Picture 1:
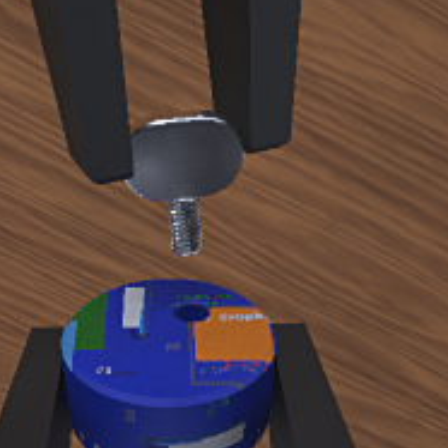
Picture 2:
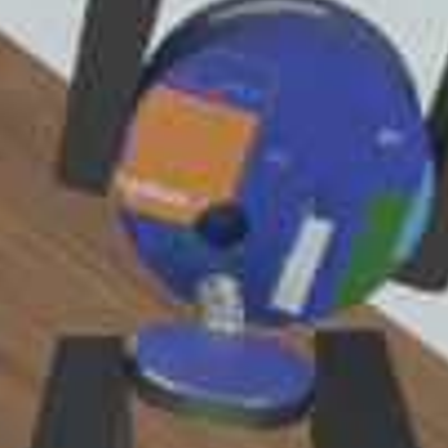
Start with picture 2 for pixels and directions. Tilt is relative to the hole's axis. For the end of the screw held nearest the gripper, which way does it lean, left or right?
right
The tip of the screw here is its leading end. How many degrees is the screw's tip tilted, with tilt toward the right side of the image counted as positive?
-3°
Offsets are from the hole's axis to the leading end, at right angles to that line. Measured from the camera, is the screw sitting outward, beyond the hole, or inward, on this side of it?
Outward
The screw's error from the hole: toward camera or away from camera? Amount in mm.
Away from camera, 2.4 mm.
